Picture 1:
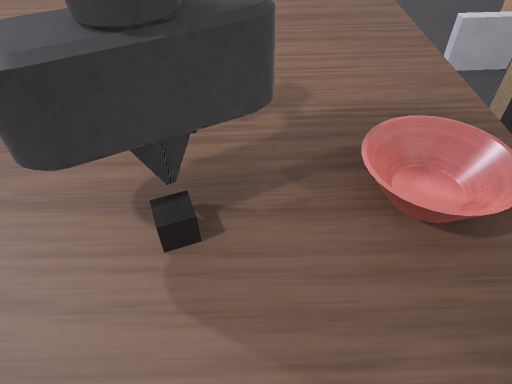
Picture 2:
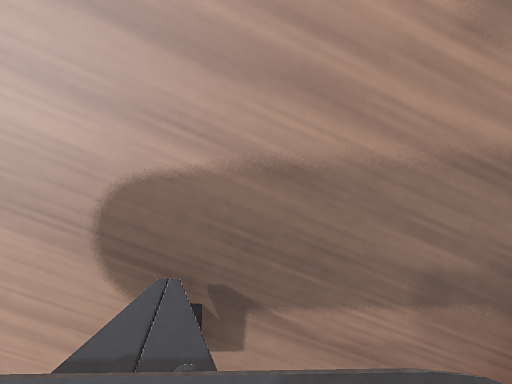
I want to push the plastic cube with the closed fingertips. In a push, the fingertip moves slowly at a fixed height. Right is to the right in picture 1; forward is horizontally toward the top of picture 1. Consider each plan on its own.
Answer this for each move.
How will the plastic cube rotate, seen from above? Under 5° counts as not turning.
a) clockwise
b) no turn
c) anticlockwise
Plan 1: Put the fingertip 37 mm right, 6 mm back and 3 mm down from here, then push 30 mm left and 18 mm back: c
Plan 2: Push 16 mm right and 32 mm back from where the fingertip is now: a
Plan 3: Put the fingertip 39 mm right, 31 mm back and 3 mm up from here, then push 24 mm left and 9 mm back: a
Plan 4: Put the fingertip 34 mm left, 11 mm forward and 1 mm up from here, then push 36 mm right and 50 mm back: c
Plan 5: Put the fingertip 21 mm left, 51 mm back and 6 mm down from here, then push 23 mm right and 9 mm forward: c
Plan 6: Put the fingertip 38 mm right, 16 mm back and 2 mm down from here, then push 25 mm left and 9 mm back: c
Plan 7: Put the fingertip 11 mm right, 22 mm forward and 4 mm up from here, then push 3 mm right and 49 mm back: a
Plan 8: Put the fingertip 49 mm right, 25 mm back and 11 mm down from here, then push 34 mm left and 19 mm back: a
